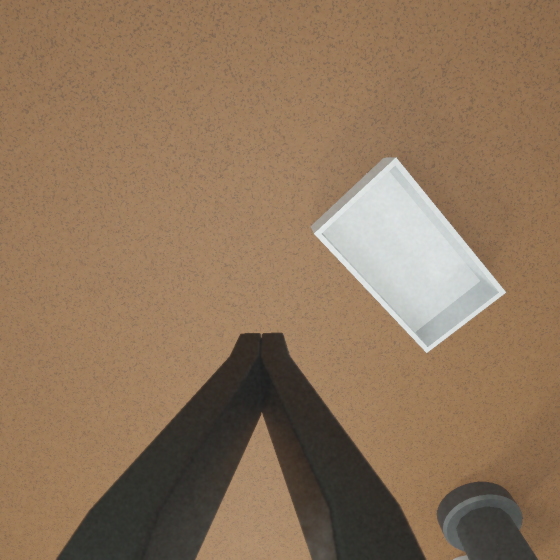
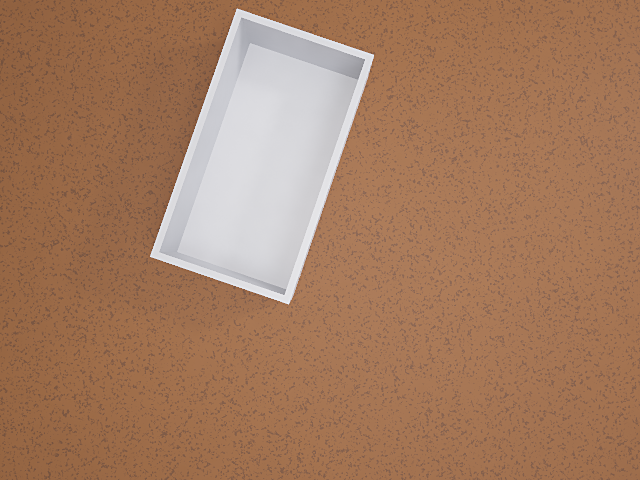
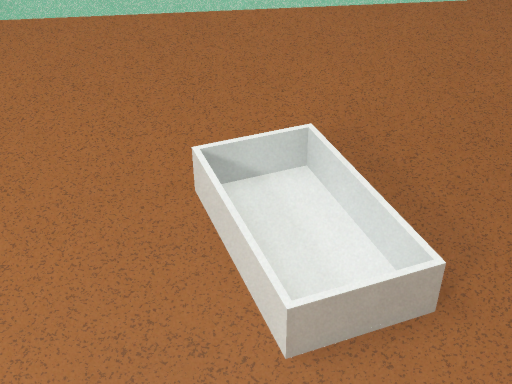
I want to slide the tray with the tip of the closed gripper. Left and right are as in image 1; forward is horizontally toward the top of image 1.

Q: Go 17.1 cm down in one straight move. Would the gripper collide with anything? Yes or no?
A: No
